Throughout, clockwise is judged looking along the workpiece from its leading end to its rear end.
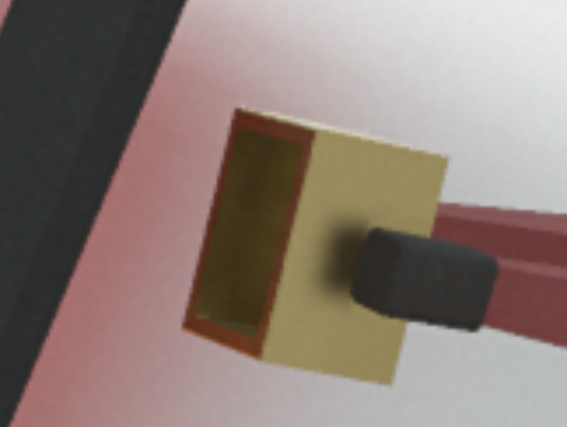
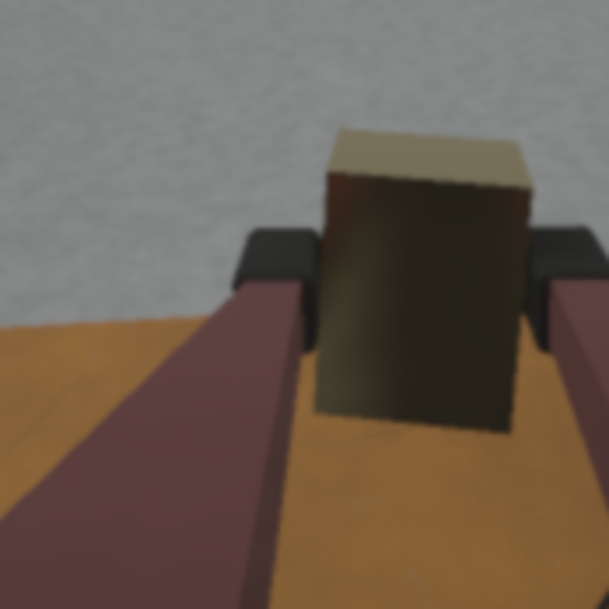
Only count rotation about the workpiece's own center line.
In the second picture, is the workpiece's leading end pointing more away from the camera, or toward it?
away

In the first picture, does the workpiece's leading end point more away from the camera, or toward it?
toward

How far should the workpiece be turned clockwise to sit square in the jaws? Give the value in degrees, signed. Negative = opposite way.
5
